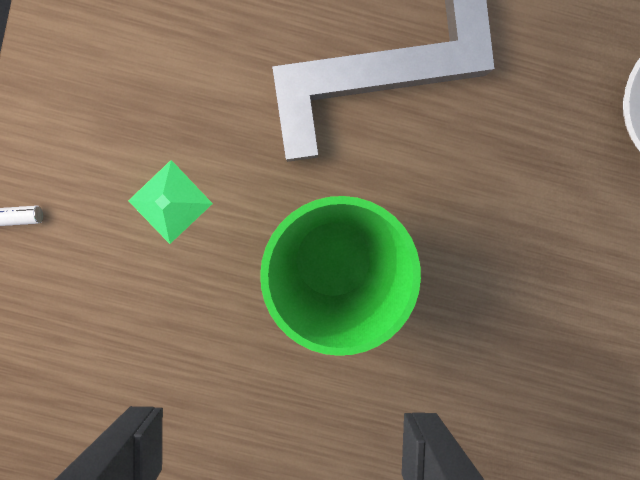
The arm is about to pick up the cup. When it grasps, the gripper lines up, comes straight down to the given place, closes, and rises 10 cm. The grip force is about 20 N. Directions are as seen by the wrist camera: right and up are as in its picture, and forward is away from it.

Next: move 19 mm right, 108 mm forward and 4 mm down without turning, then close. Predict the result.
The fingers miss it, and close on air.
